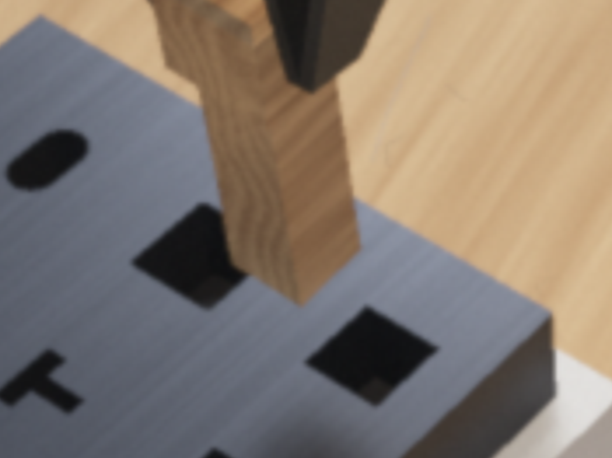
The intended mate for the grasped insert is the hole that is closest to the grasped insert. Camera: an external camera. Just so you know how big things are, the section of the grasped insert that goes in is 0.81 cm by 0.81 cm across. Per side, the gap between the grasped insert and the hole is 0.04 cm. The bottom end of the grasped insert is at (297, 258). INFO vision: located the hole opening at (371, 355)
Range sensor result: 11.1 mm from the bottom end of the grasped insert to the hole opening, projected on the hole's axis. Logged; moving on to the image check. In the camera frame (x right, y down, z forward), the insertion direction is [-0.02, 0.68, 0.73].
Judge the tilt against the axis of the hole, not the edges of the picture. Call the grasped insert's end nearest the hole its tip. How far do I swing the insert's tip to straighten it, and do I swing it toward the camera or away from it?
5°, toward the camera
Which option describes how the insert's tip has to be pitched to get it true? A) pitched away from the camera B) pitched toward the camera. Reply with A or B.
B
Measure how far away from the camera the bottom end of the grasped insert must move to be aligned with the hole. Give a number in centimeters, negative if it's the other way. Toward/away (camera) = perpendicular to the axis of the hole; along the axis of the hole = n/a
-0.29
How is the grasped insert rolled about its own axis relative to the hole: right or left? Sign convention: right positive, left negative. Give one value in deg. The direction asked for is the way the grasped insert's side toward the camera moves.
0
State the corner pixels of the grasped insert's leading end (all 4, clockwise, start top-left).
(233, 265), (293, 208), (362, 251), (301, 309)
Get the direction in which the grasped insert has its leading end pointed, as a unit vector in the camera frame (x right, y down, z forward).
[-0.02, 0.61, 0.79]
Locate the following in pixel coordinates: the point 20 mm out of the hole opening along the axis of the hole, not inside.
(354, 206)
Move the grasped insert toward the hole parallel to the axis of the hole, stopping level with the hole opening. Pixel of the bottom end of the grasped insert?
(308, 339)
